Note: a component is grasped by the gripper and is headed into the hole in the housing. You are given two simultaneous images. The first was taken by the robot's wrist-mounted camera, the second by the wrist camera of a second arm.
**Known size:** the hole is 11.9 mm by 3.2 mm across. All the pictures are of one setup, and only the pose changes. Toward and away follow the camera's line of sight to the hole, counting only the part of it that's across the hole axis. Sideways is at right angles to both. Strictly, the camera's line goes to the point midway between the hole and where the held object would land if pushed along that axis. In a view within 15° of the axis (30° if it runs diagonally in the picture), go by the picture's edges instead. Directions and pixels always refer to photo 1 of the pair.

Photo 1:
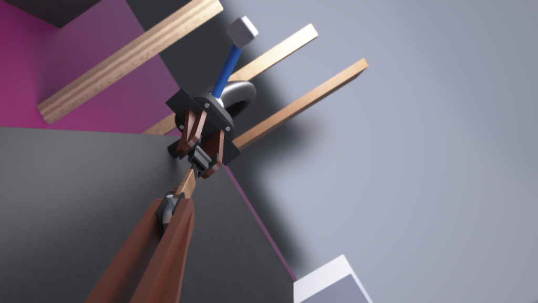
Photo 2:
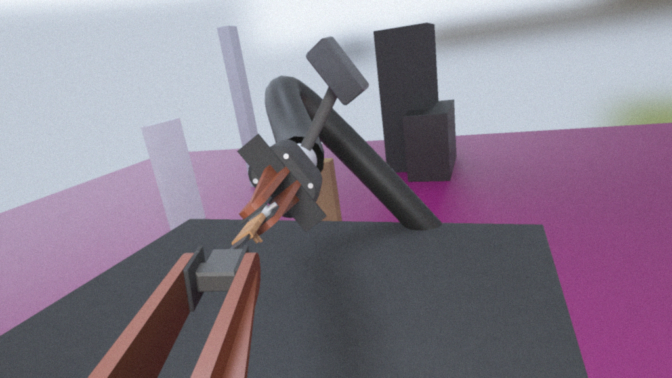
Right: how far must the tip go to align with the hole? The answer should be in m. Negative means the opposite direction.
0.0014
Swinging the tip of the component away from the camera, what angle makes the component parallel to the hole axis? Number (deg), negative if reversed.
5
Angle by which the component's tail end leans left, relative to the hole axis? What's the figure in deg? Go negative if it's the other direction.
7
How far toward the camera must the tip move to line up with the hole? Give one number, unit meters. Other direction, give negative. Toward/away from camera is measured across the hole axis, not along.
0.0006
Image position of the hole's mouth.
(197,164)

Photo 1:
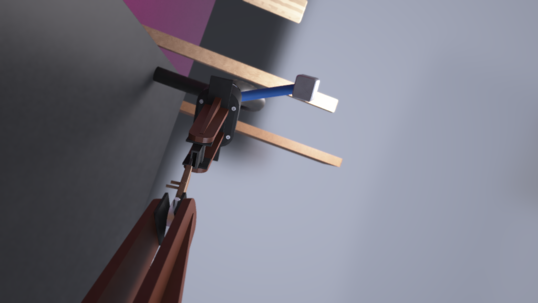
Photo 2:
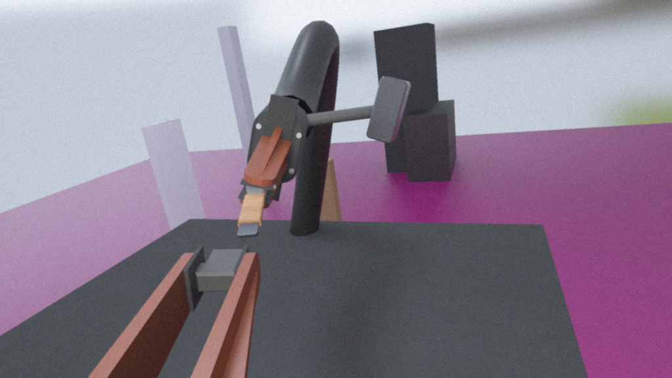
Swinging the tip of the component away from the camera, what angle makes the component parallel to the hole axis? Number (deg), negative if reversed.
3
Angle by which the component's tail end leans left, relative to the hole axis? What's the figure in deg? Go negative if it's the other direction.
-5
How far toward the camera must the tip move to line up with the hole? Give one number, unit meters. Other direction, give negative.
-0.0047
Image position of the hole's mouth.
(193,159)
